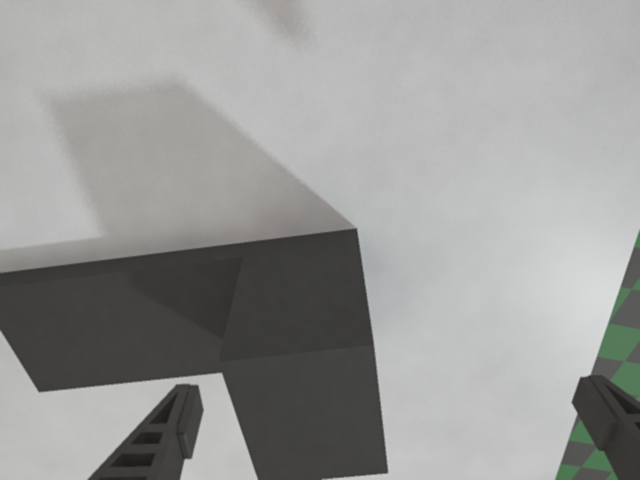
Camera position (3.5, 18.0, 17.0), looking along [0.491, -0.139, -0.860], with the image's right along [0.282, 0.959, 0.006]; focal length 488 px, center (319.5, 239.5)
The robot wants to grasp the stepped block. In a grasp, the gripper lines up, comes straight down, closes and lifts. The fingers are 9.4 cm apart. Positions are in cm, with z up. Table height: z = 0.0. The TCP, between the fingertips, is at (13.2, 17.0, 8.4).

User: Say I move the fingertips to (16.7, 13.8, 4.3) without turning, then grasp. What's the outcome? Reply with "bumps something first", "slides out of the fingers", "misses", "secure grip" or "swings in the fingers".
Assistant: secure grip
